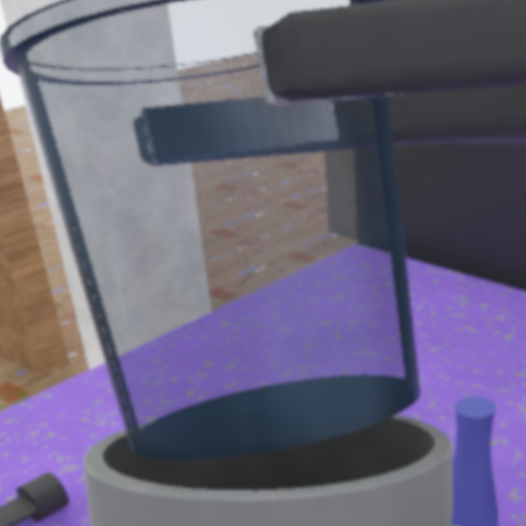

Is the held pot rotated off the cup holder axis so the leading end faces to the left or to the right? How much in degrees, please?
right, 9 degrees

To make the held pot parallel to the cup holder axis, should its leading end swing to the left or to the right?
left

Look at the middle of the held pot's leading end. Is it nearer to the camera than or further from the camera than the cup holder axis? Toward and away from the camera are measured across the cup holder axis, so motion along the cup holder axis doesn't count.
further

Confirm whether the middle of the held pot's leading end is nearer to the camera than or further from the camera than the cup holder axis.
further
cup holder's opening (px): [272, 442]
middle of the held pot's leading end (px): [277, 414]
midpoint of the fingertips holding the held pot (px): [194, 107]
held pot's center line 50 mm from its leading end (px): [200, 35]
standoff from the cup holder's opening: 3.2 mm
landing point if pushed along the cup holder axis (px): [278, 436]
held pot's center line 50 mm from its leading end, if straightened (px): [259, 30]
